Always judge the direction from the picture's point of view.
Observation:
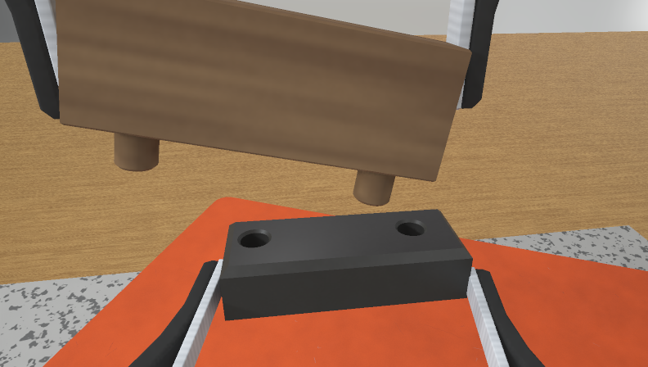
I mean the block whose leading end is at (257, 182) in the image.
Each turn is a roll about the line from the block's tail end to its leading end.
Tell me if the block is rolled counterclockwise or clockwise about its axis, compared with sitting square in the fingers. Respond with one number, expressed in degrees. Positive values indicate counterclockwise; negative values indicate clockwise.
-3
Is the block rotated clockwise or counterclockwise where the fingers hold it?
Clockwise
